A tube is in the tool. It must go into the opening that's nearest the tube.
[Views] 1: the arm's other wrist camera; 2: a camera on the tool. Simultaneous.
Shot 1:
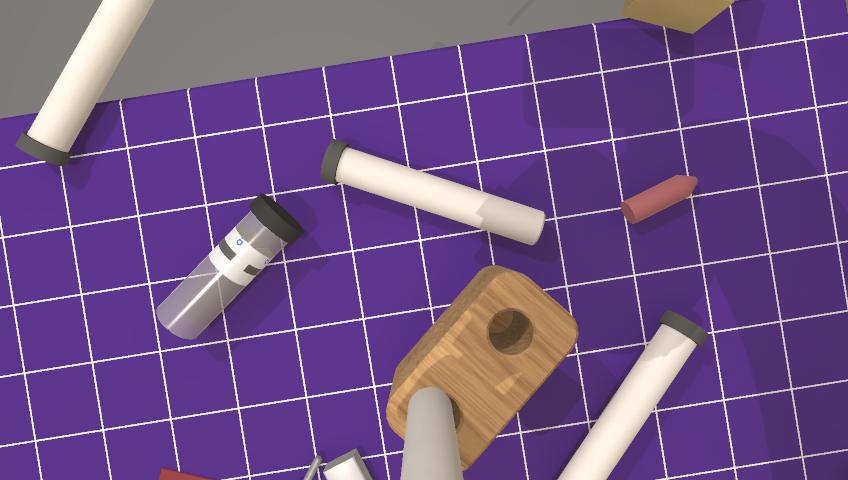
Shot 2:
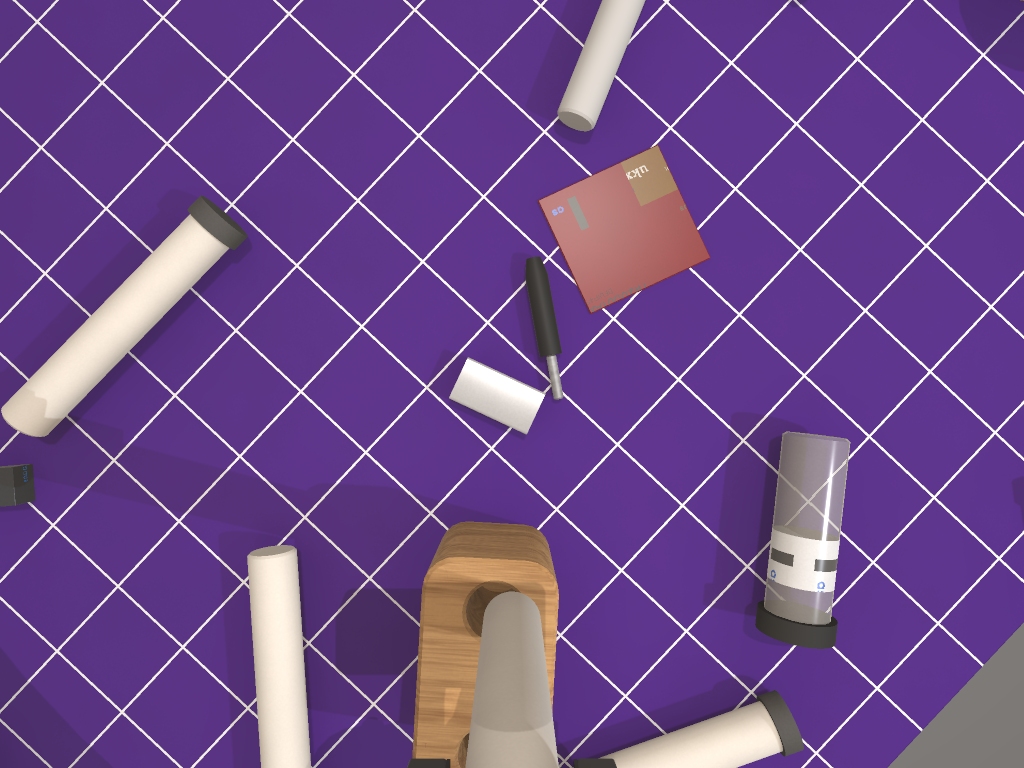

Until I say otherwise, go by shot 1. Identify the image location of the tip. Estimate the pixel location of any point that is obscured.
(429, 408)
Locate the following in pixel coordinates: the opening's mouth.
(438, 417)
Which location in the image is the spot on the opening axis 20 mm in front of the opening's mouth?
(439, 436)
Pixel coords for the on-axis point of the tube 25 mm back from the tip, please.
(430, 431)
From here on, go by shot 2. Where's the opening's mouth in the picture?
(495, 613)
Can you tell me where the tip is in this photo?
(512, 618)
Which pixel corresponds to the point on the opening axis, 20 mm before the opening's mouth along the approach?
(493, 637)
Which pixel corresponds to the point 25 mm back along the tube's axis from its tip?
(512, 651)
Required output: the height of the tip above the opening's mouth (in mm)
2
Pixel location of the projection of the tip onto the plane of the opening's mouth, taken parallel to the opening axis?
(512, 617)
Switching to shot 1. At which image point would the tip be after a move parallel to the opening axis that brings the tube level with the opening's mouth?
(429, 407)
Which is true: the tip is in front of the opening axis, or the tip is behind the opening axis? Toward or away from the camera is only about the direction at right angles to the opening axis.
In front
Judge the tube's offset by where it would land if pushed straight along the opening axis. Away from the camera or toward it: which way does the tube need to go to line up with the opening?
away
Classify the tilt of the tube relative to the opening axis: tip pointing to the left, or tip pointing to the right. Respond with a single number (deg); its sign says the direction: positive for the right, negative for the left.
0
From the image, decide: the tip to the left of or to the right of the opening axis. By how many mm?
3 mm left
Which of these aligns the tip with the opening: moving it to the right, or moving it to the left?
Right
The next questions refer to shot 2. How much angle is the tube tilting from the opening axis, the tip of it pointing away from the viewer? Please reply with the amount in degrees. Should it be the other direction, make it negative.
0
